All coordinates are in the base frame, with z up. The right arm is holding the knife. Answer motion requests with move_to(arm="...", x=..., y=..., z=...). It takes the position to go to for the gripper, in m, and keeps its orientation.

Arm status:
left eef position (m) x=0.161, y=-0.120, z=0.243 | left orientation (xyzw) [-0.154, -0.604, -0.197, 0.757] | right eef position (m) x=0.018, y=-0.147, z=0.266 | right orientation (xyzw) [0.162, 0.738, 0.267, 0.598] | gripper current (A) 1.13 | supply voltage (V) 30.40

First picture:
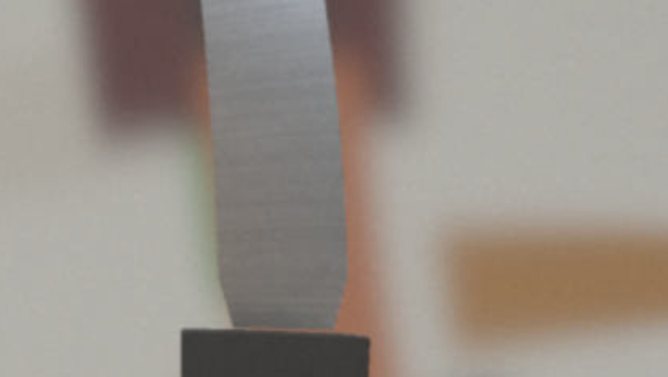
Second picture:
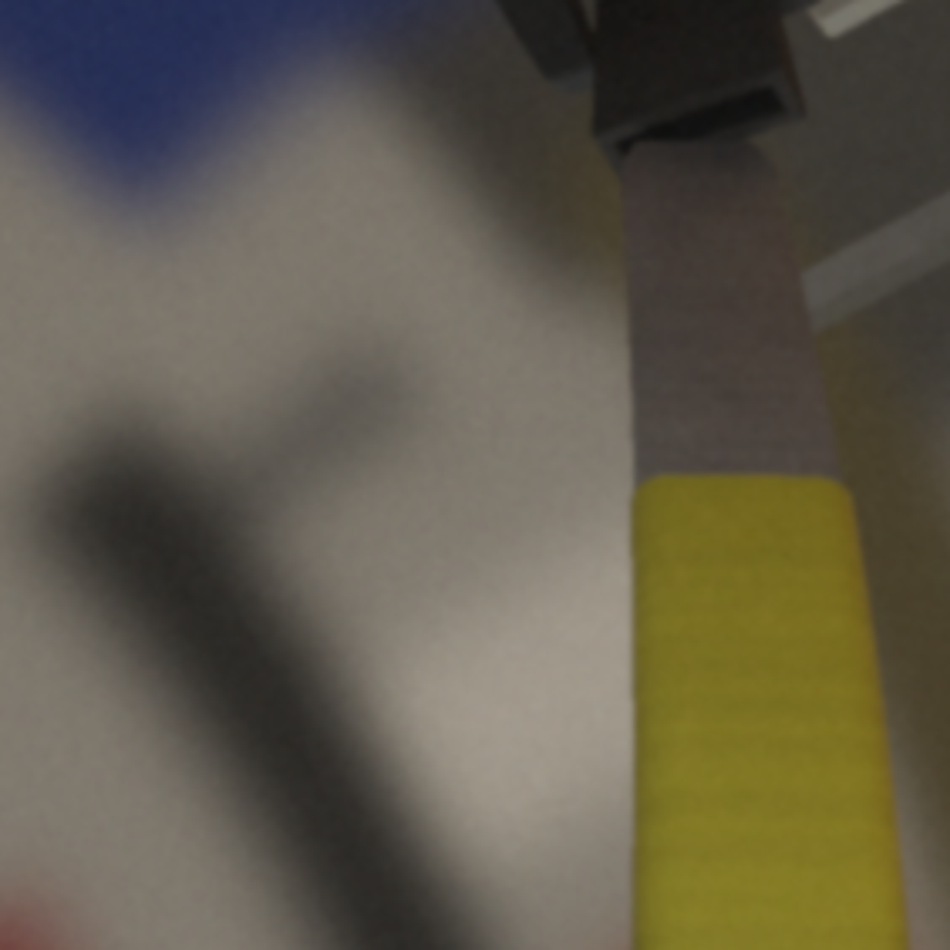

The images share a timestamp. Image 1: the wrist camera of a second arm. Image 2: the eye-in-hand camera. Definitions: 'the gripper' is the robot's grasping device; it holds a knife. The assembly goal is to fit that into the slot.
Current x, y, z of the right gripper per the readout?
x=0.018, y=-0.147, z=0.266
